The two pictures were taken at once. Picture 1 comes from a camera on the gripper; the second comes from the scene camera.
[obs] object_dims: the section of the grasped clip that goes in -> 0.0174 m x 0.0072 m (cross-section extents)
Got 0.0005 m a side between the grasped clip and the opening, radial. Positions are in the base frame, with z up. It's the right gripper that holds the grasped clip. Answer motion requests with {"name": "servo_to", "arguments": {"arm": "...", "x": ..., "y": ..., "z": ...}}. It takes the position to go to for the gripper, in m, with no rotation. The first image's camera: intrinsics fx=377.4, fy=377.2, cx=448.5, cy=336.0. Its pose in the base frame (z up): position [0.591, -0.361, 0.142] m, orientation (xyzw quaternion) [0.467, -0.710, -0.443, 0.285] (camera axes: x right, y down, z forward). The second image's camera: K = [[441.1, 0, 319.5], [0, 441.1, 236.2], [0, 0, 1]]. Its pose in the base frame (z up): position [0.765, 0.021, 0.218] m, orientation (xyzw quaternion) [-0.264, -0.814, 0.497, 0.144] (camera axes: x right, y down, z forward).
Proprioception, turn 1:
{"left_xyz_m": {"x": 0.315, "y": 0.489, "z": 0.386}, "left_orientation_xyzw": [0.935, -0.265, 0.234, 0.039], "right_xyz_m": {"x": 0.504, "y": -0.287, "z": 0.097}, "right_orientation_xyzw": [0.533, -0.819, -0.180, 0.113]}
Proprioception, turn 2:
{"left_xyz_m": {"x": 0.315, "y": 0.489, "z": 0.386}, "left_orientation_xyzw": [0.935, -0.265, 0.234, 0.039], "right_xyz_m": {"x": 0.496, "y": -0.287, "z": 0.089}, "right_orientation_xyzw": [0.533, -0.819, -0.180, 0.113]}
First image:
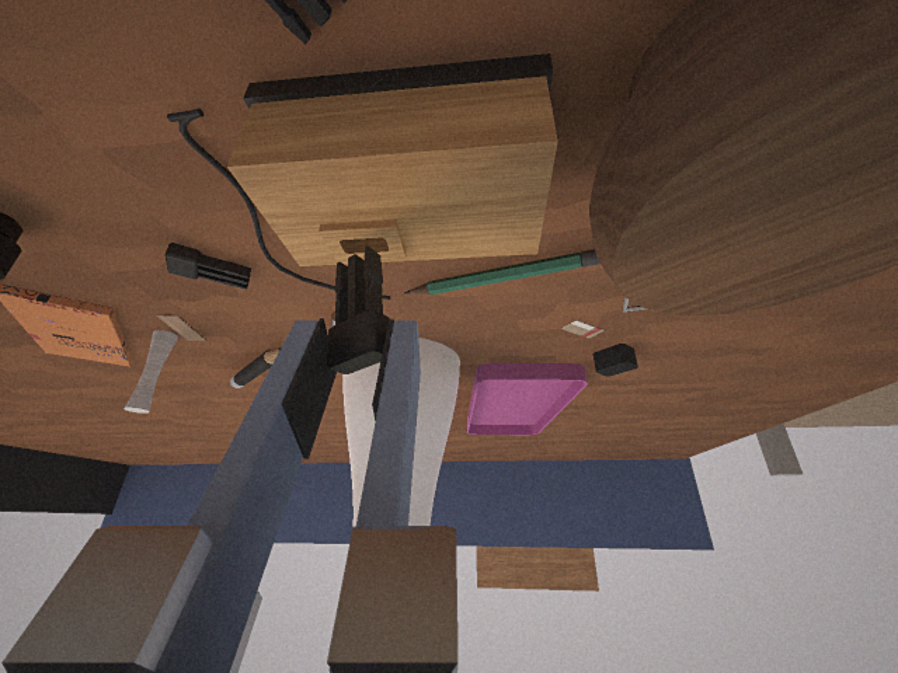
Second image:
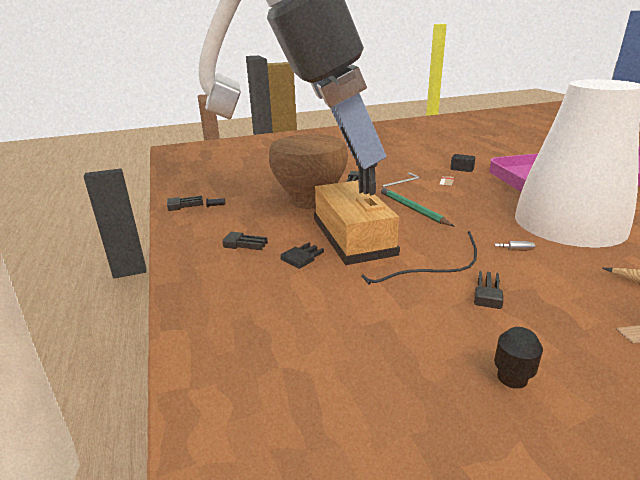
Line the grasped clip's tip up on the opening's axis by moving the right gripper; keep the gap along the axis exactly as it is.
{"name": "servo_to", "arguments": {"arm": "right", "x": 0.493, "y": -0.286, "z": 0.089}}
